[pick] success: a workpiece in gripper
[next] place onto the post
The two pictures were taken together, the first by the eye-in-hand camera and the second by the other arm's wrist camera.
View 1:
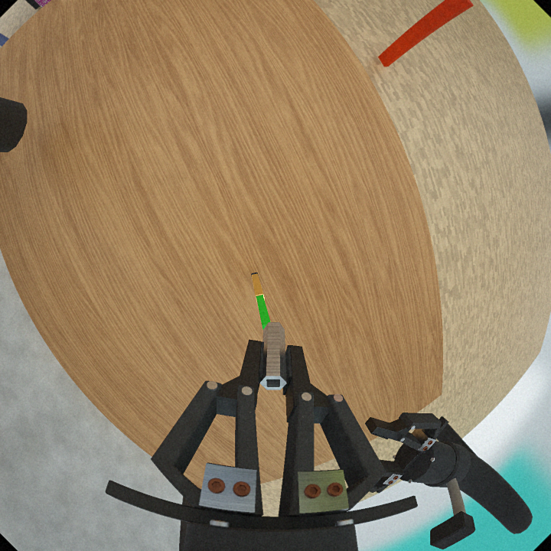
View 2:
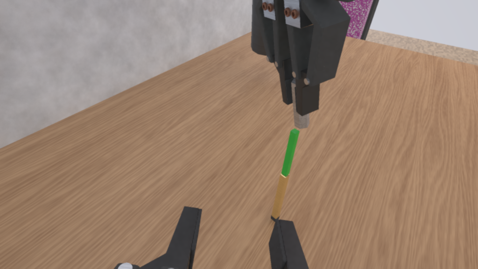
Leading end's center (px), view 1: (274, 329)
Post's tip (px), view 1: (267, 328)
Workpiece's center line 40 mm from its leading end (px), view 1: (273, 377)
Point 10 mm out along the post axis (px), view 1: (269, 335)
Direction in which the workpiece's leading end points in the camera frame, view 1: [0.00, -0.44, 0.90]
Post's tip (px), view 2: (295, 130)
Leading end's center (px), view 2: (302, 124)
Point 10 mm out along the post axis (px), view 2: (297, 121)
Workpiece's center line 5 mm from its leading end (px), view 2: (301, 120)
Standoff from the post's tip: 7.4 mm
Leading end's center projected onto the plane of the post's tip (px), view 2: (300, 131)
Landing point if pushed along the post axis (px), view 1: (272, 324)
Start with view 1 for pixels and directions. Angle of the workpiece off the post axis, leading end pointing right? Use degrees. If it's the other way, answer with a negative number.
10.5
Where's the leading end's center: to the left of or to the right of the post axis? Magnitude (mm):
Right, 4.1 mm
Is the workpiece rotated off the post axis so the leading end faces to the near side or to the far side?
Near side
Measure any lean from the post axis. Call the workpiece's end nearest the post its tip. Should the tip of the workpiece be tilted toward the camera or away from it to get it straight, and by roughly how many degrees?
Away from the camera, 8.9°
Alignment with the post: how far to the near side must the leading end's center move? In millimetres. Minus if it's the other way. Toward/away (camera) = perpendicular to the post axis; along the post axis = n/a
-2.4
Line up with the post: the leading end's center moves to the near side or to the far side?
Far side
